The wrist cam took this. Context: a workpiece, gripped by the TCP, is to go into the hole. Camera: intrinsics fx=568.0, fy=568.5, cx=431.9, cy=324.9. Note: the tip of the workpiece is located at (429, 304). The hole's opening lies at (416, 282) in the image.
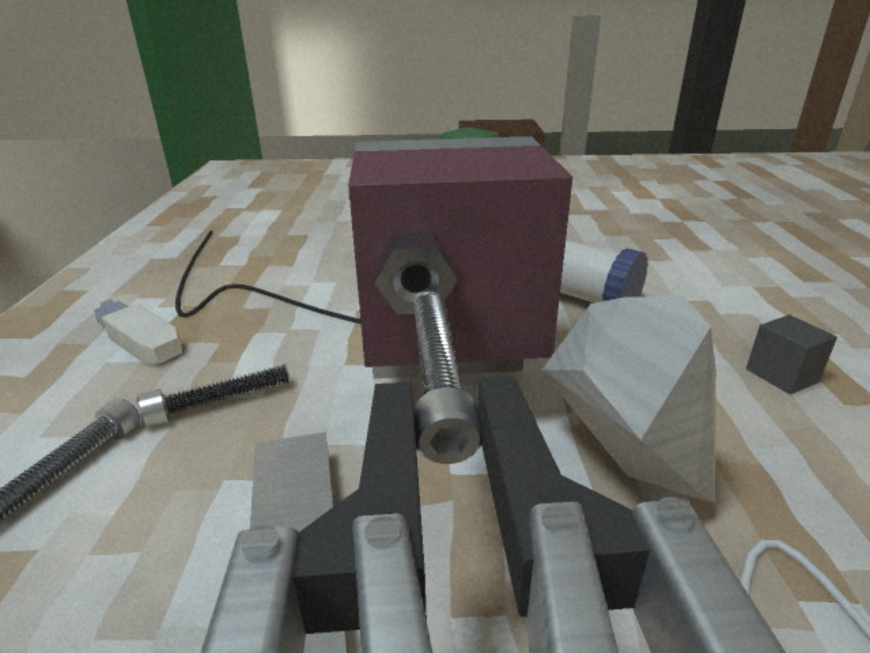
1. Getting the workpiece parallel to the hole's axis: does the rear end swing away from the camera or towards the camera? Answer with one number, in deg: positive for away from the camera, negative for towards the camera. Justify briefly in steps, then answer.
If it were straight, the workpiece would be seen about 28° from end-on
It's seen about 28° from end-on
Its rear end leans 28 - 28 = 0°
Answer: 0
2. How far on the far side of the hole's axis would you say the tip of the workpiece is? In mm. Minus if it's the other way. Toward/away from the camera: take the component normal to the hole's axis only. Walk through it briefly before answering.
Tip at (429, 304), hole at (416, 282)
Gap along the axis ≈ 8.9 mm
Pushed straight in, it lands at (427, 289)
Its miss has a component of 8.3 px away from the camera
Scale that way ≈ 3.34 px/mm
Offset = 8.3 / 3.34 = 2.5 mm
Answer: 2.5
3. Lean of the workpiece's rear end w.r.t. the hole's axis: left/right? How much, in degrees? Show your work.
Tip at (429, 304)
50 mm back along its center line: (448, 434)
If it were straight, that would be at (448, 434)
The difference has a component of 0.0 px right
At about 5.53 px/mm, that's 0.0 / 5.53 = 0.0 mm
Its rear end leans asin(0.0 / 50) = 0° that way
Answer: 0°
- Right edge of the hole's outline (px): (432, 280)
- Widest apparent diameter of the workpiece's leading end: 30 px
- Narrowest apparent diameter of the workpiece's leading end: 26 px
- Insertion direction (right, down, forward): [-0.07, -0.50, 0.86]
